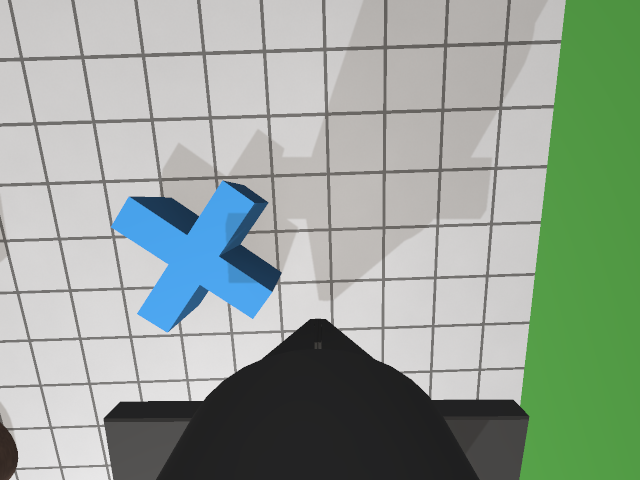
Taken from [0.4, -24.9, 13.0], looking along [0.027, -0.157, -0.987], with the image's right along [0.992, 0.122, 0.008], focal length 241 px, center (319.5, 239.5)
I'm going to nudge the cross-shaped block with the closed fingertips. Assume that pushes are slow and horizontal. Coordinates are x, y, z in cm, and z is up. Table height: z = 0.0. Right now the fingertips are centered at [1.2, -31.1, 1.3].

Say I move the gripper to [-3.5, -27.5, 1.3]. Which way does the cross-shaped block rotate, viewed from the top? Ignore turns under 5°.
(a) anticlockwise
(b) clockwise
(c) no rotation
a
